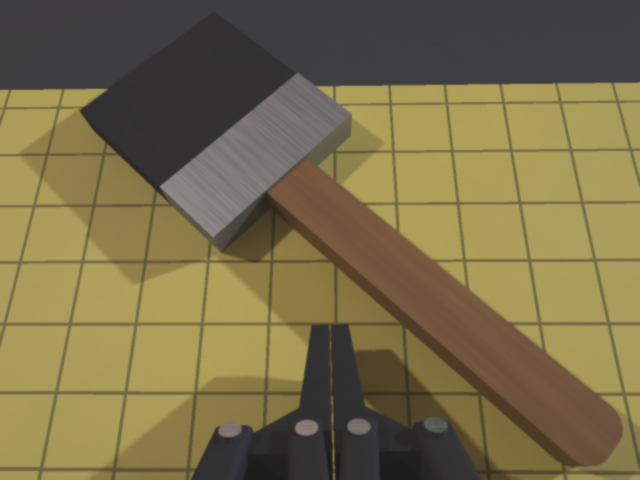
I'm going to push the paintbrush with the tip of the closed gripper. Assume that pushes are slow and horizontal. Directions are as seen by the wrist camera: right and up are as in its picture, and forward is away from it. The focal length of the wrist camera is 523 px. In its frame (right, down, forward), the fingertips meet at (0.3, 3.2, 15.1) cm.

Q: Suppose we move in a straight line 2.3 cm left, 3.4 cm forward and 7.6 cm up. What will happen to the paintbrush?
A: It slides along with almost no turn.

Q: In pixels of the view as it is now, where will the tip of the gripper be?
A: (262, 115)

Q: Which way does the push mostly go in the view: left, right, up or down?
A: up

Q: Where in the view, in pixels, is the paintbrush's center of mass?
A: (285, 180)
